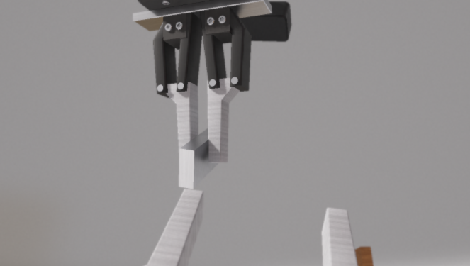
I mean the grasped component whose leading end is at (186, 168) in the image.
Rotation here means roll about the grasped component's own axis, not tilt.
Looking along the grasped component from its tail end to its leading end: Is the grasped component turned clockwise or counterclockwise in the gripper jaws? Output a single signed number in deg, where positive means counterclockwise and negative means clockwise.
12
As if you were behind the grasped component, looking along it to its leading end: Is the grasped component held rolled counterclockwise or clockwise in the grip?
counterclockwise
